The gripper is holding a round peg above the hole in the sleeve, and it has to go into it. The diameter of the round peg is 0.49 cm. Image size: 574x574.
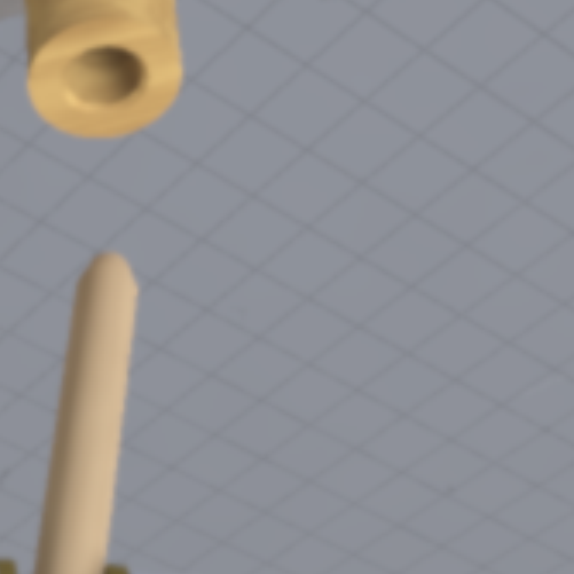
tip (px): (109, 267)
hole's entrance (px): (104, 80)
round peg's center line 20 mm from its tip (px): (86, 435)
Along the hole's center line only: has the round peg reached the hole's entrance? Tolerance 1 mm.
yes
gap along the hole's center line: 0 mm
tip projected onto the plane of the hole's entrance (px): (108, 263)
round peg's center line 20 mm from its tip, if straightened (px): (122, 463)
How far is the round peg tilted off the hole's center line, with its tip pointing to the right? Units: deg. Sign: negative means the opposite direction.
7
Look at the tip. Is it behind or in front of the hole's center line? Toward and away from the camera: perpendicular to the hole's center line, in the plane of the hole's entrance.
behind
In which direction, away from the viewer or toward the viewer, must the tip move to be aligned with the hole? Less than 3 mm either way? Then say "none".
toward
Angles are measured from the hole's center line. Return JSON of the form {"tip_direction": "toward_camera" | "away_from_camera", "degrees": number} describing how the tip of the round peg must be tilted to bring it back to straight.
{"tip_direction": "toward_camera", "degrees": 9}
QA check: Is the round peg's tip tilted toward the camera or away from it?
The tip is tilted 9° away from the camera.
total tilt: 12°
